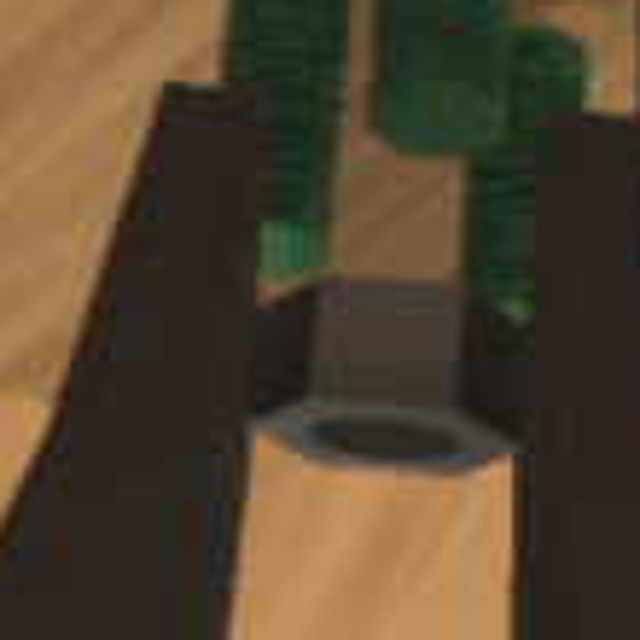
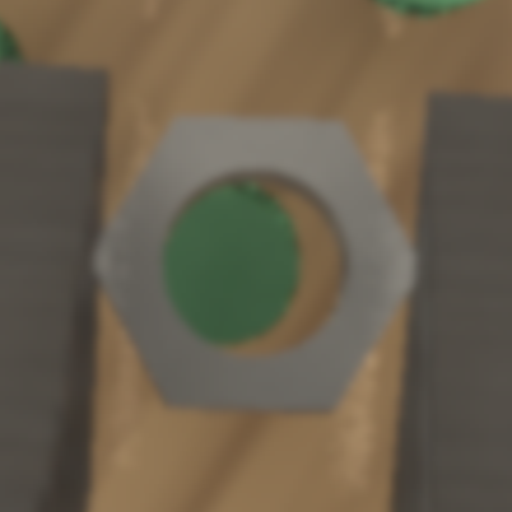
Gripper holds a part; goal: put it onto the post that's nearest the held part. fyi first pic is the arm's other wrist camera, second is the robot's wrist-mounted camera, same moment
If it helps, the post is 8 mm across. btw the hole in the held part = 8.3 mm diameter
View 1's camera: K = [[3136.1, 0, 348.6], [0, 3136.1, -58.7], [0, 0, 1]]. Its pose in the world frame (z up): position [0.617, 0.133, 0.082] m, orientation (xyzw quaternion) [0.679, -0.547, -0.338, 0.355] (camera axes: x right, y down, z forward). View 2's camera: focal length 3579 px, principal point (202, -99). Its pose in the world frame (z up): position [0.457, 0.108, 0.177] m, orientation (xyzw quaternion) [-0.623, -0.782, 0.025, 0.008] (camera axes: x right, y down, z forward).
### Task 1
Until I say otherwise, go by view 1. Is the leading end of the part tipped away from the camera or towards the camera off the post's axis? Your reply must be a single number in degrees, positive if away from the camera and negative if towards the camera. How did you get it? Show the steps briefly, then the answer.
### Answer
Leading end at (396, 315)
10 mm back along its center line: (378, 499)
If it were straight, that would be at (384, 492)
The difference has a component of 8.7 px away from the camera
At about 7.18 px/mm, that's 8.7 / 7.18 = 1.2 mm
Its tail end leans asin(1.2 / 10) = 7° that way, so its leading end points towards the camera
Final answer: -7
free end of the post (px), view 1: (435, 127)
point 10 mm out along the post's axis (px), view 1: (425, 293)
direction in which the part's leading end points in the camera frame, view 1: [0.10, -0.91, 0.41]
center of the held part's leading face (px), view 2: (251, 272)
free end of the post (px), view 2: (221, 268)
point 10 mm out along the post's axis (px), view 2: (218, 279)
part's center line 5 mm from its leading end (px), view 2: (254, 264)
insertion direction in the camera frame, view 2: [0.02, 0.05, 1.00]
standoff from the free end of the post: 11.1 mm
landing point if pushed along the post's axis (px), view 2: (252, 259)
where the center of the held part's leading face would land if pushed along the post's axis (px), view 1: (408, 130)
